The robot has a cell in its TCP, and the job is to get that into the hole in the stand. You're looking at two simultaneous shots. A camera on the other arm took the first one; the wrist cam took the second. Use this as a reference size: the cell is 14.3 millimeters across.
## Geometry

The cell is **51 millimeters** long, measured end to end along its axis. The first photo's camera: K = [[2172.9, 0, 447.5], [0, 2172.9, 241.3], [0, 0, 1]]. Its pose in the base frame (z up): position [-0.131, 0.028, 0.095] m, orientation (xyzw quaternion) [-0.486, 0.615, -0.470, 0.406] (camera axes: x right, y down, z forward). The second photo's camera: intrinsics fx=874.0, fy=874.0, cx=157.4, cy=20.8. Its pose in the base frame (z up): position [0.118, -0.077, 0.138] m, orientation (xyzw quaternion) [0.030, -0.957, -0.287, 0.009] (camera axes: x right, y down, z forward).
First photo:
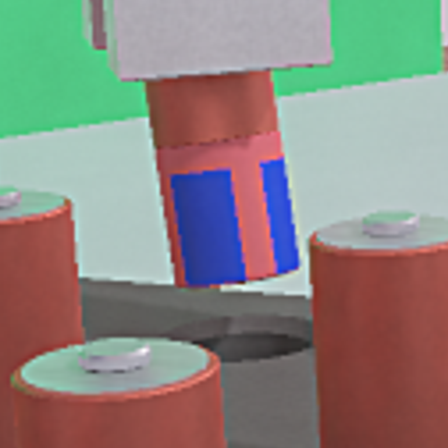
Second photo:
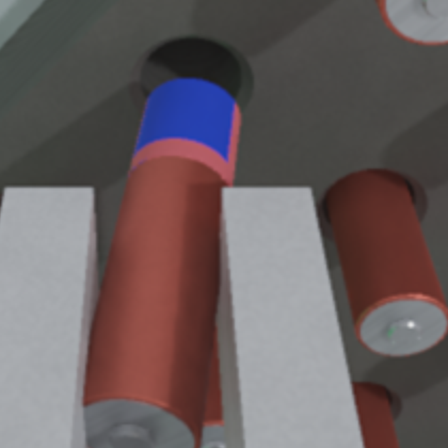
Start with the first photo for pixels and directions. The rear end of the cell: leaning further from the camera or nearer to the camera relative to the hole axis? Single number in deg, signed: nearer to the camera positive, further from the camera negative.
-8
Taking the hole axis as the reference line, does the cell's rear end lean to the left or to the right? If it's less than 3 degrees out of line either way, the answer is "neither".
left
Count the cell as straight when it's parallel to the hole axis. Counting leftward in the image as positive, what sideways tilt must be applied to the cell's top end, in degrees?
-5°
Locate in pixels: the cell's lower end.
(238, 278)
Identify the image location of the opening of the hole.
(240, 337)
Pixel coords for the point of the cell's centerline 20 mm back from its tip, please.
(211, 103)
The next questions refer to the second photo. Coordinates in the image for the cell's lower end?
(192, 113)
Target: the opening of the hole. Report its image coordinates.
(191, 86)
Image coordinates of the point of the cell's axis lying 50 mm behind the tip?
(133, 434)
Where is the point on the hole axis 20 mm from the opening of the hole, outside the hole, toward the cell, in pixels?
(195, 174)
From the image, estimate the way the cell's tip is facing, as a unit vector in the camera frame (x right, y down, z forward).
[0.16, -0.59, 0.79]
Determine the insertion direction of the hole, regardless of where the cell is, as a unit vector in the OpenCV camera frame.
[0.00, -0.55, 0.84]
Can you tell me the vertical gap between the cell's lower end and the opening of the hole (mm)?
6.9 mm
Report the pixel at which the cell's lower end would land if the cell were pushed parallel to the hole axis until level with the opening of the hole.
(191, 85)
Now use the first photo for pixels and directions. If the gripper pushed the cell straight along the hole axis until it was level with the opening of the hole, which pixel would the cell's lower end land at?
(242, 337)
